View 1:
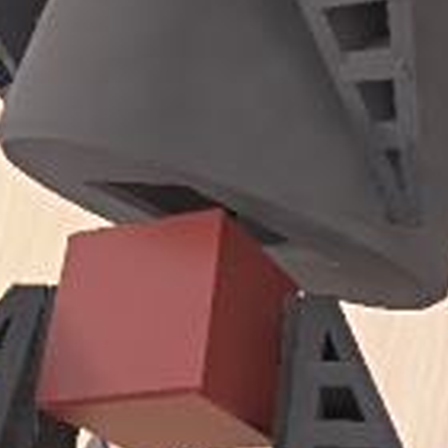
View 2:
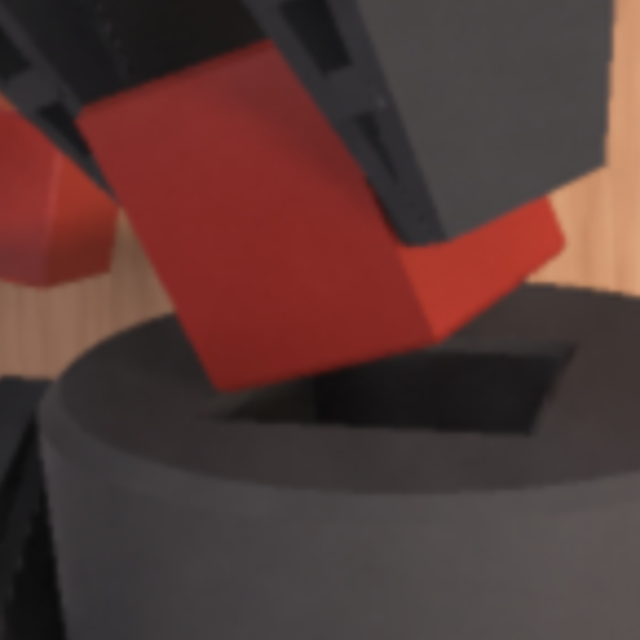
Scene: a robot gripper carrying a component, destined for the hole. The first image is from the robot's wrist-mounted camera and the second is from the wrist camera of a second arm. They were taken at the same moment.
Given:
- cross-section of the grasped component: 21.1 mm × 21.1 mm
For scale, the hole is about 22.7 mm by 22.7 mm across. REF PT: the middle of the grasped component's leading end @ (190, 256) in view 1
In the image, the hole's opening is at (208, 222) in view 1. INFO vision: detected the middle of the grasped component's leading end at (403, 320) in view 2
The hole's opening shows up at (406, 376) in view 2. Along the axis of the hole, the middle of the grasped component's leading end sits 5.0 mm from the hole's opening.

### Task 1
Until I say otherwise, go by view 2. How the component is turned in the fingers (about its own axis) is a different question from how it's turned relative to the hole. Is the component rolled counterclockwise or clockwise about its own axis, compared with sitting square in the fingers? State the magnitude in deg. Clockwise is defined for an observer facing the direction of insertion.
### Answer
21° counterclockwise
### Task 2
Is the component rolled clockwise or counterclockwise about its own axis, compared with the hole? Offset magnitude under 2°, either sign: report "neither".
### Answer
clockwise
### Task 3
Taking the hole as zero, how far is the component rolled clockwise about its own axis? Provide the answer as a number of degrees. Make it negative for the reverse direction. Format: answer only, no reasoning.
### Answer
20
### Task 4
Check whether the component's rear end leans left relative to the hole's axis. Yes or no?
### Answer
yes
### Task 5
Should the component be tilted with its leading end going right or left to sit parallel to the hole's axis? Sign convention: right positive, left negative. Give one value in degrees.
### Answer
-21
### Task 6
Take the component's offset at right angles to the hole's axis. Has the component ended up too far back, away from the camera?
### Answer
No
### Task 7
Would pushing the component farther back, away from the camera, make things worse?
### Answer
No
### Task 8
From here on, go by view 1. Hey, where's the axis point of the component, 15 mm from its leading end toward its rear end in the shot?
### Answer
(175, 366)
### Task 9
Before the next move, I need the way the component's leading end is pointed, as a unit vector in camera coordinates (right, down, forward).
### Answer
[0.02, -0.90, 0.44]
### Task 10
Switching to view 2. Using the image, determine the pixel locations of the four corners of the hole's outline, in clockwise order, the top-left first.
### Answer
(211, 414), (310, 331), (564, 344), (522, 430)
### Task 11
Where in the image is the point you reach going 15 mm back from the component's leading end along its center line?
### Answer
(322, 142)
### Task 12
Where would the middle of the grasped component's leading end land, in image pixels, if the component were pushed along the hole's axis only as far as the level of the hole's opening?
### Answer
(405, 378)
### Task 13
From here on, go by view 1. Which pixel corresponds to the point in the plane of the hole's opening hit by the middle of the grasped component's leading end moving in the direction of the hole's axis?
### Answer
(204, 220)
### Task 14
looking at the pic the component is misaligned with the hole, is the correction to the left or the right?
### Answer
to the right
